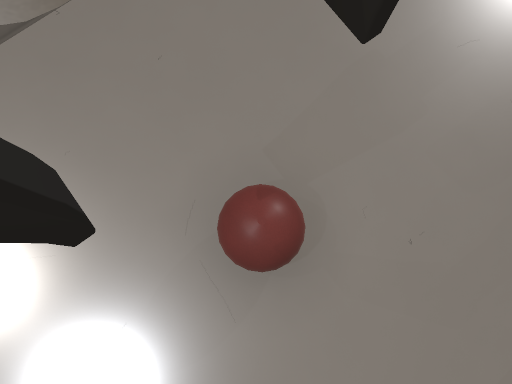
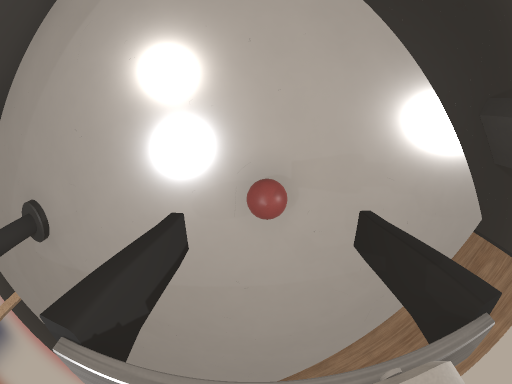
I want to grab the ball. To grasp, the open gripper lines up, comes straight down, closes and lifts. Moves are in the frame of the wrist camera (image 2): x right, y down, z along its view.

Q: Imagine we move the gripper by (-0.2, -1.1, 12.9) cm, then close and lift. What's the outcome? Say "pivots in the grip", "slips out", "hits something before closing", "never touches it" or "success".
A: success
